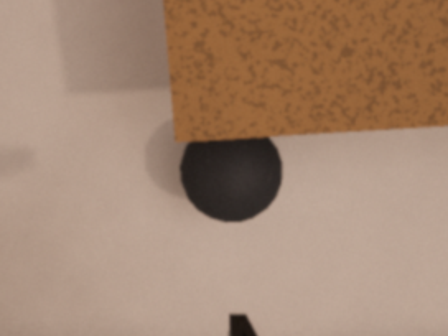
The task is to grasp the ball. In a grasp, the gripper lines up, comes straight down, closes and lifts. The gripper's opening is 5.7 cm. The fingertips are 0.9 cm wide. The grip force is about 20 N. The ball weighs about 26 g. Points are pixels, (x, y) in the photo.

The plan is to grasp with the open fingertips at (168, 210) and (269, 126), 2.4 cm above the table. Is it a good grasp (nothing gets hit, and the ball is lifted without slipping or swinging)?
Yes.
